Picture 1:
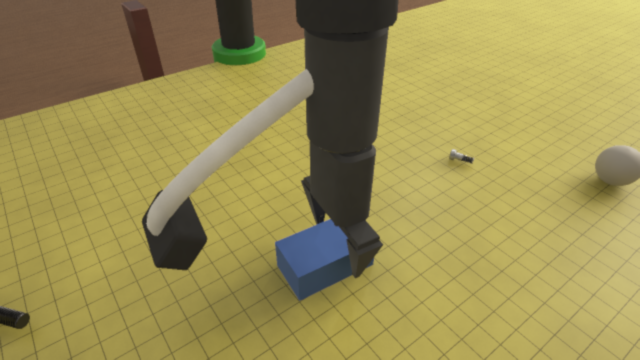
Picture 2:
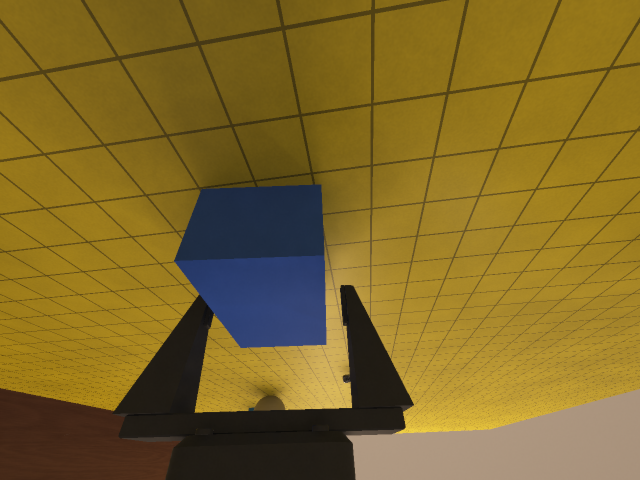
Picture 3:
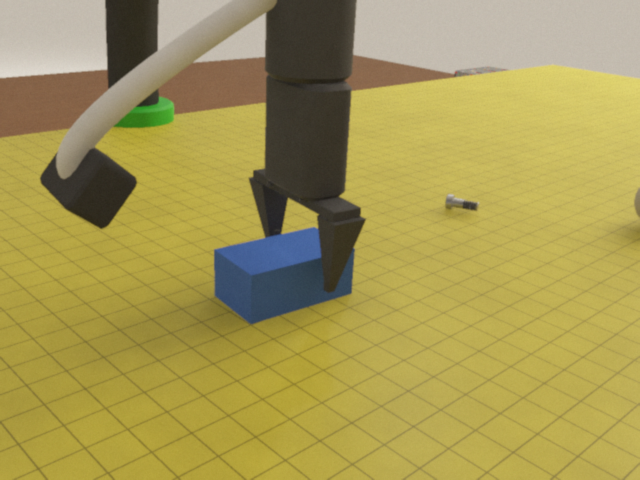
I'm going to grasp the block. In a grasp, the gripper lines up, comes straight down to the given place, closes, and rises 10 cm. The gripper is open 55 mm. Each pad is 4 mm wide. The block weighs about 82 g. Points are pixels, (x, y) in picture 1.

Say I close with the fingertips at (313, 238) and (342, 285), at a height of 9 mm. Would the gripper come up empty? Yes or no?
No
